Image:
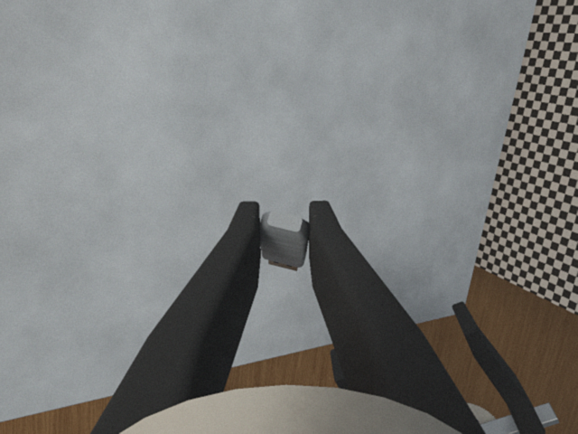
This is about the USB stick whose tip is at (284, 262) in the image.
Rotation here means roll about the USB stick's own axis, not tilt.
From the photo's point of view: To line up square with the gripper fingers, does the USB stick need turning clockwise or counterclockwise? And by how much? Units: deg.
Counterclockwise, 15 degrees
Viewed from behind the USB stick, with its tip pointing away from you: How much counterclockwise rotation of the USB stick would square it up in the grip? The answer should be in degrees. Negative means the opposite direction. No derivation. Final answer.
+15
